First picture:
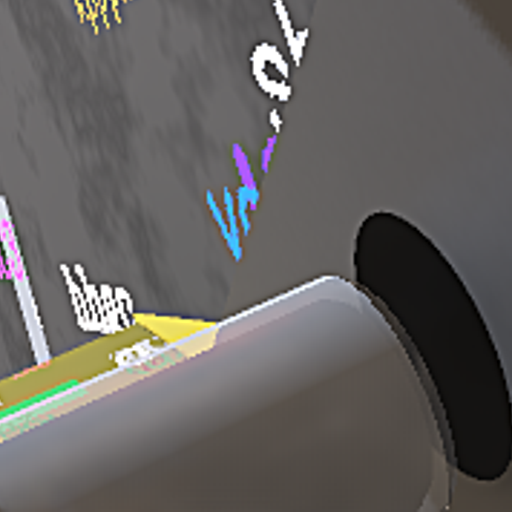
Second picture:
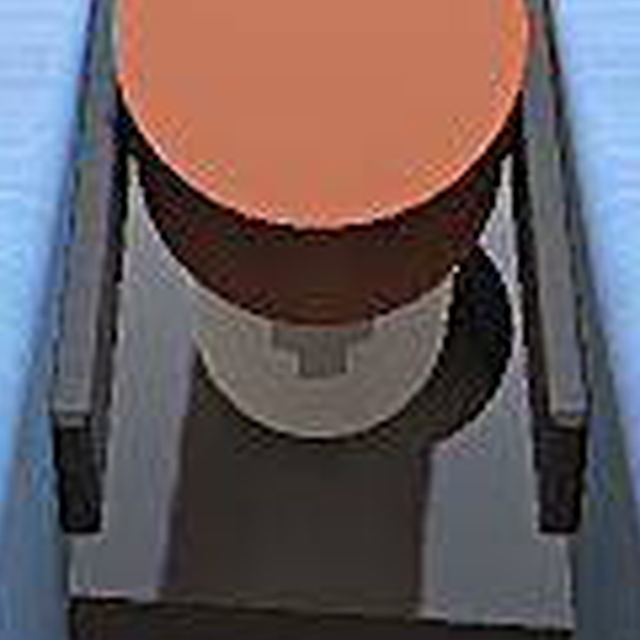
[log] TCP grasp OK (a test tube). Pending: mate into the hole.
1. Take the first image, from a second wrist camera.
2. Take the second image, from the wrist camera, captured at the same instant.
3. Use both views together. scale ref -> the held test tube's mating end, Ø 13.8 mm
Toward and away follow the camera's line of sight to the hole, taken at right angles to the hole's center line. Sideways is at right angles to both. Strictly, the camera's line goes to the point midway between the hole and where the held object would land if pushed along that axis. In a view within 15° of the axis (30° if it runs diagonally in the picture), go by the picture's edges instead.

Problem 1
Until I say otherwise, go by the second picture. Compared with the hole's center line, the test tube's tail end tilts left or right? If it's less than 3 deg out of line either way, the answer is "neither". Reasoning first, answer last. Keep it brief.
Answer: Tip at [319, 318]
30 mm back along its center line: [319, 132]
If it were straight, that would be at [319, 132]
The difference has a component of 0.0 px left
At about 22.58 px/mm, that's 0.0 / 22.58 = 0.0 mm
Its tail end leans asin(0.0 / 30) = 0° that way
So: neither
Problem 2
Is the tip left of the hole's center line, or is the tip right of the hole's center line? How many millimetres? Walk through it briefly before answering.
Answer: Tip at [319, 318], hole at [382, 326]
Gap along the axis ≈ 2.1 mm
Pushed straight in, it lands at [319, 329]
Its miss has a component of 62.7 px left
Scale that way ≈ 17.87 px/mm
Offset = 62.7 / 17.87 = 3.5 mm
So: left, 3.5 mm
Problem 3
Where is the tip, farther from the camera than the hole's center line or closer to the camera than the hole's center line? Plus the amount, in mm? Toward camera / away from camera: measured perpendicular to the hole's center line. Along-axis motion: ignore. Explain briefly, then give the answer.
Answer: The second picture: tip at [319, 318], hole at [382, 326]
The first picture: tip at [387, 391], hole at [427, 342]
Let g be the gap along the axis, d the offset away from the second picture's camera, and s the offset to the right in the second picture
s ≈ -3.5 mm
In the second picture it looks 0.1 mm out along the axis: 0.27 g + 0.96 d + 0.04 s = 0.1
In the first picture it looks 3.3 mm out along the axis: 0.9 g + 0.13 d - 0.41 s = 3.3
Solving: g = 2.1 mm, d = -0.3 mm
So: closer, 0.3 mm
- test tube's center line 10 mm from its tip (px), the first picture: [238, 465]
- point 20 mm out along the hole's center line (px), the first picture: [112, 493]
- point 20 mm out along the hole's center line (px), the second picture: [392, 214]
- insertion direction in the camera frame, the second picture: [0.00, 0.37, 0.93]
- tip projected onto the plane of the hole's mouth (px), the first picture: [417, 377]
